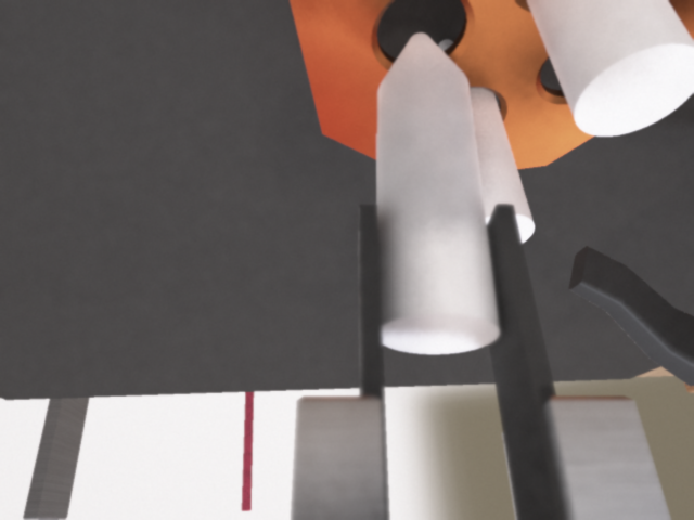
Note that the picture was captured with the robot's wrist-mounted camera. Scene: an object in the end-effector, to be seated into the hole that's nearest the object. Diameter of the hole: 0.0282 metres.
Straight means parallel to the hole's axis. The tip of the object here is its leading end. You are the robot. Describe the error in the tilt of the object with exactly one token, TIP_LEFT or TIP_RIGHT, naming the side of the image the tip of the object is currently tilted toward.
TIP_RIGHT
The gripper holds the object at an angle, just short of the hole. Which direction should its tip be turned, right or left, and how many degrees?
Left, 6 degrees
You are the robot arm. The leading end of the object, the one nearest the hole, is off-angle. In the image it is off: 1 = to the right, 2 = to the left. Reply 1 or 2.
1
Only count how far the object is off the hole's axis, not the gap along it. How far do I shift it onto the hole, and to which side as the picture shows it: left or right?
1.3 mm to the right
